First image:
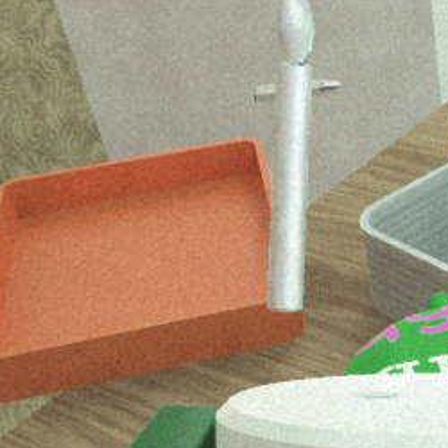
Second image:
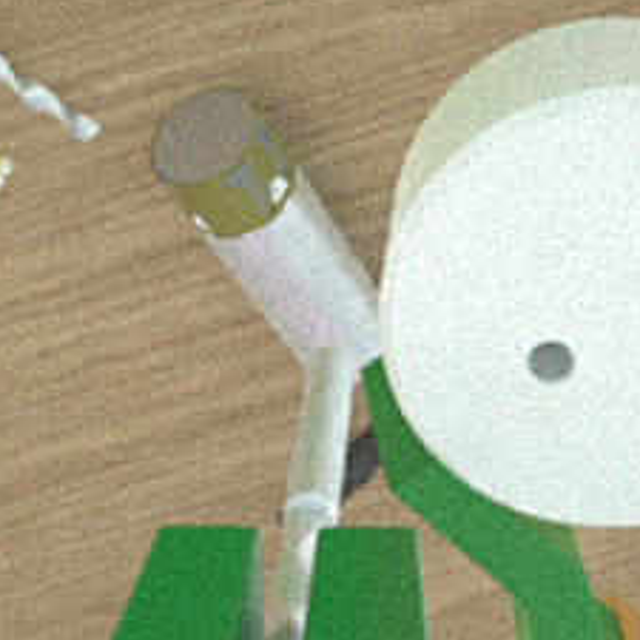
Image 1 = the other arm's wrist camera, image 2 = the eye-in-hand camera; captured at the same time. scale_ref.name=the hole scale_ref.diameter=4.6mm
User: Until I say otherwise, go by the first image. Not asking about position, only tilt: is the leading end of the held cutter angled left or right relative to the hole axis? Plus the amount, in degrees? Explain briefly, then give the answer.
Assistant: Leading end at (284, 311)
30 mm back along its center line: (294, 57)
If it were straight, that would be at (282, 56)
The difference has a component of 12.2 px right
At about 8.66 px/mm, that's 12.2 / 8.66 = 1.4 mm
Its tail end leans asin(1.4 / 30) = 3° that way, so its leading end points left
Answer: left, 3°

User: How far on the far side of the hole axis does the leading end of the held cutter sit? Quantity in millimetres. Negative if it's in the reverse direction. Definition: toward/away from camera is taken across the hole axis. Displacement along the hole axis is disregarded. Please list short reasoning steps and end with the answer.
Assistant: The first image: leading end at (284, 311), hole at (378, 395)
The second image: leading end at (332, 364), hole at (550, 363)
Let g be the gap along the axis, d the offset away from the first image's camera, and s the offset to the right in the first image
s ≈ -10.5 mm
In the first image it looks 10.2 mm out along the axis: 0.99 g + 0.14 d + 0.01 s = 10.2
In the second image it looks -20.4 mm across the axis (right is positive): -0.71 d + 0.7 s = -20.4
Solving: g = 7.8 mm, d = 18.4 mm
Answer: 18.4
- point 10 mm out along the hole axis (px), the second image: (553, 411)
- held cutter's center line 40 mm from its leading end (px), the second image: (298, 594)
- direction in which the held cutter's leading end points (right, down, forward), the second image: [0.03, -0.48, 0.88]
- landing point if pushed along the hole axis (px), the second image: (339, 329)
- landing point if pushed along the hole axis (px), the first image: (285, 374)

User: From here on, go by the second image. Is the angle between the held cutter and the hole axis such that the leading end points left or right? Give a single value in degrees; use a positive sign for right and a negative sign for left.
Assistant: -2

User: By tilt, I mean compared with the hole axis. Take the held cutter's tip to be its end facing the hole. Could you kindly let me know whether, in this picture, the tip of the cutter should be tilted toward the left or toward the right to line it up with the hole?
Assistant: The tip should be tilted toward the right.
